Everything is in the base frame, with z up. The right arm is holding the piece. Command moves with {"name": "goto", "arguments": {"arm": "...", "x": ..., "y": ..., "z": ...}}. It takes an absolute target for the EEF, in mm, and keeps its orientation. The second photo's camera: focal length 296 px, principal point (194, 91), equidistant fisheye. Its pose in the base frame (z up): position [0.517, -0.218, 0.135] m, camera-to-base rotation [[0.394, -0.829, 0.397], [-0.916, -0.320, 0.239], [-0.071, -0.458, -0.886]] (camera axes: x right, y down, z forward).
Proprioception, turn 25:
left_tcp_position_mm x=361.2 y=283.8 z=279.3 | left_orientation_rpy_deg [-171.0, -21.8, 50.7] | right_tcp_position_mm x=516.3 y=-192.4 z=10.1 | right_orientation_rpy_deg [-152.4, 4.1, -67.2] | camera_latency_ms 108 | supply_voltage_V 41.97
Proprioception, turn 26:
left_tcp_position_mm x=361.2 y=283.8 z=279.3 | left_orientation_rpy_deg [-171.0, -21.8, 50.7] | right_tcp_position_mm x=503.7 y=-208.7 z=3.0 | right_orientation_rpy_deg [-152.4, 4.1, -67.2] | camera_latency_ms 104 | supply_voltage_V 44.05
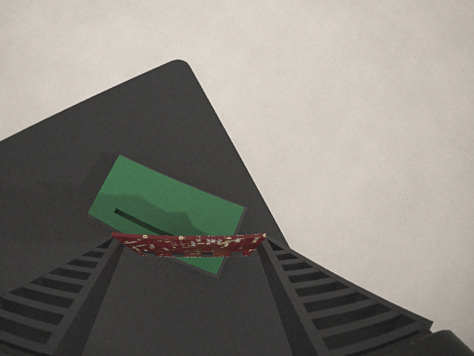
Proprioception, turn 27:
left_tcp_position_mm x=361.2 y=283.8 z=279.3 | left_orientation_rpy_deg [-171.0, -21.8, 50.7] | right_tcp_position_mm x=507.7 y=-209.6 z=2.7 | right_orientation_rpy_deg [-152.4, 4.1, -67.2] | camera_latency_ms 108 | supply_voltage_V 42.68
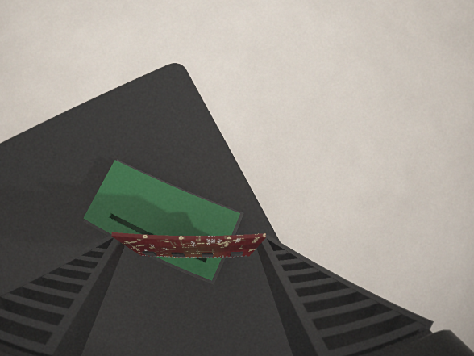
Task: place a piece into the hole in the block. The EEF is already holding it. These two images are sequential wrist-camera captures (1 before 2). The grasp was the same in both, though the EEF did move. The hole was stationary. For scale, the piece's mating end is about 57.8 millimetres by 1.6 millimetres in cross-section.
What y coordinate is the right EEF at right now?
-209.6
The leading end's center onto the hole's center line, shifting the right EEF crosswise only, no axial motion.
{"name": "goto", "arguments": {"arm": "right", "x": 508.2, "y": -186.5, "z": 2.7}}
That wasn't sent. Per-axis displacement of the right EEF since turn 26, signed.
x=4.0 y=-0.9 z=-0.3
